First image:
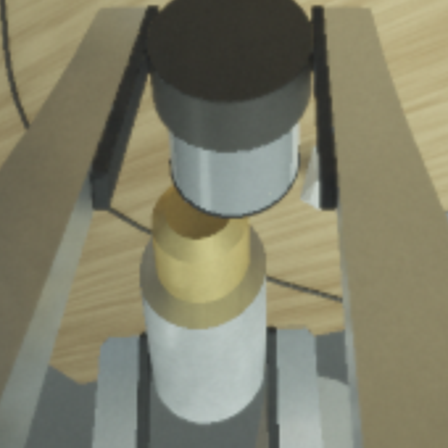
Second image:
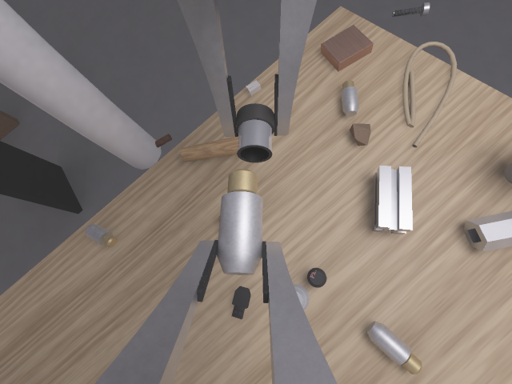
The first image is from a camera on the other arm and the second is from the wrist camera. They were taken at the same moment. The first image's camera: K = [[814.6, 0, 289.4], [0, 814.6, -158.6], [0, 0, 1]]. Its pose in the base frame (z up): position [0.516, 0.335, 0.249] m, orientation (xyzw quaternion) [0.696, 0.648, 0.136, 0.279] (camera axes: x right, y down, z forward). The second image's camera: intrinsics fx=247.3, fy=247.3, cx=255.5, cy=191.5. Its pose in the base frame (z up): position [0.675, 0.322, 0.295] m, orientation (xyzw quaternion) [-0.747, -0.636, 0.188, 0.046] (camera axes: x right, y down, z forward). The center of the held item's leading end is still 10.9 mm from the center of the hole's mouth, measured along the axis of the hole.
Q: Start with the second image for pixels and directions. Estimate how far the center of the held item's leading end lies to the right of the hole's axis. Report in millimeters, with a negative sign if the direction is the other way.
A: -5.5
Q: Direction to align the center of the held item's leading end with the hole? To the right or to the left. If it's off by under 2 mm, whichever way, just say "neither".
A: right
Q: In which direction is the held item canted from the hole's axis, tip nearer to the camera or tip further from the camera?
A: further
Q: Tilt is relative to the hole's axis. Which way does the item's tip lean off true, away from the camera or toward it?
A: Away
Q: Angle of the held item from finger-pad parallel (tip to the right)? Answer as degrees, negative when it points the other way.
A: 0
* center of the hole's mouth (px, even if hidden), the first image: [235, 158]
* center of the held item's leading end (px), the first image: [199, 207]
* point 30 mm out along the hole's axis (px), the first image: [239, 276]
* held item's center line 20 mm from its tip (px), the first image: [204, 287]
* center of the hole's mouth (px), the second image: [254, 154]
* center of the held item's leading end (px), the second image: [243, 173]
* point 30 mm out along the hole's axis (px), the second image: [253, 210]
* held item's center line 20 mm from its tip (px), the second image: [241, 211]
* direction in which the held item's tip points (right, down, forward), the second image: [0.02, -0.92, 0.39]
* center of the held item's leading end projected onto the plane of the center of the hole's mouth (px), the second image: [244, 154]
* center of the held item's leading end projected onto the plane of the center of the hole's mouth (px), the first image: [195, 160]
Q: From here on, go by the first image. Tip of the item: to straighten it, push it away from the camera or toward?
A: Toward
